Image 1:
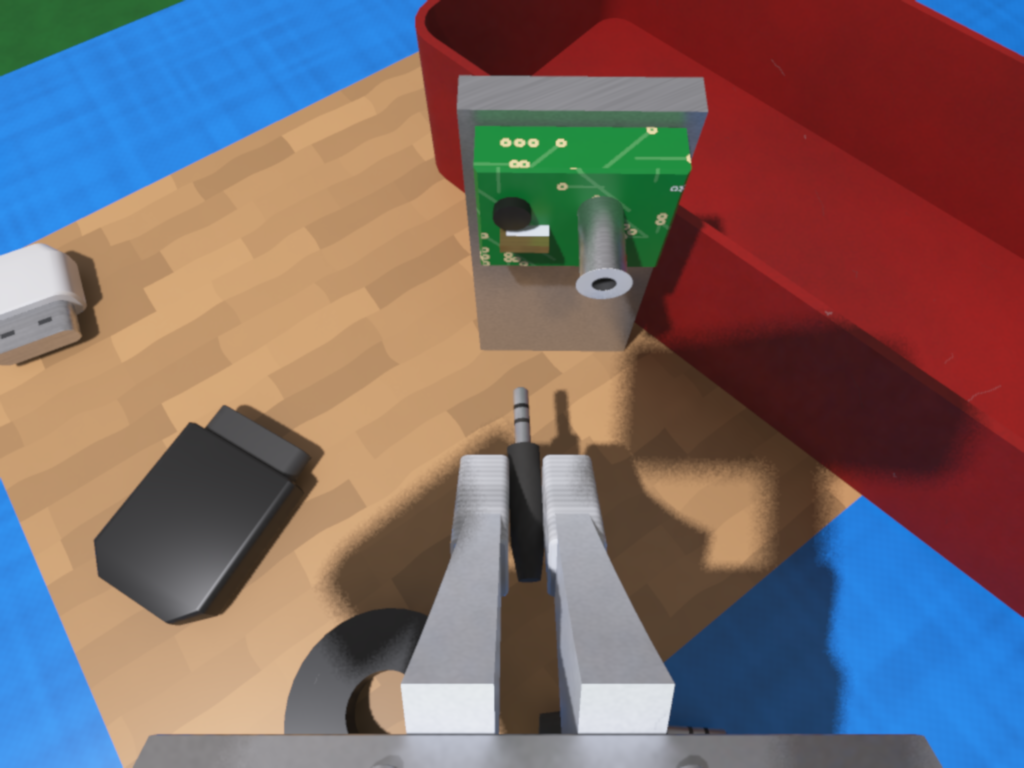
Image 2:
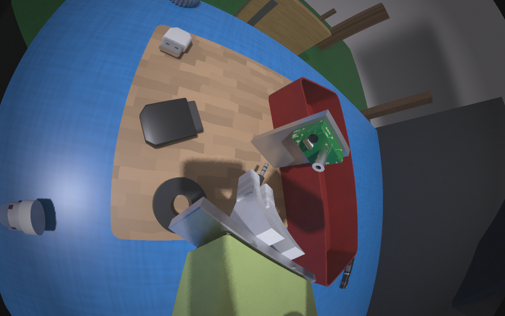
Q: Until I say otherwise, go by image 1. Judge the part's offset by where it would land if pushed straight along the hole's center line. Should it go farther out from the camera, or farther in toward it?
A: Farther in toward the camera, 41 mm.
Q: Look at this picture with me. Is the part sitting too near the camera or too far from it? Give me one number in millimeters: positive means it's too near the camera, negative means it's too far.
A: -41 mm
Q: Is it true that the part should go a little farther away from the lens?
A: No
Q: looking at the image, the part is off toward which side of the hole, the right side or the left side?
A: the left side
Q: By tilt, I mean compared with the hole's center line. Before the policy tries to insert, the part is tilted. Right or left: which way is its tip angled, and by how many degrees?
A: Left, 2.9 degrees
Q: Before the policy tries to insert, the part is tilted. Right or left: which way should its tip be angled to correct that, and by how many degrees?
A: Right, 2.9 degrees
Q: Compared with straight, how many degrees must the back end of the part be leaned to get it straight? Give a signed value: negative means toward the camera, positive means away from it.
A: +2.5°
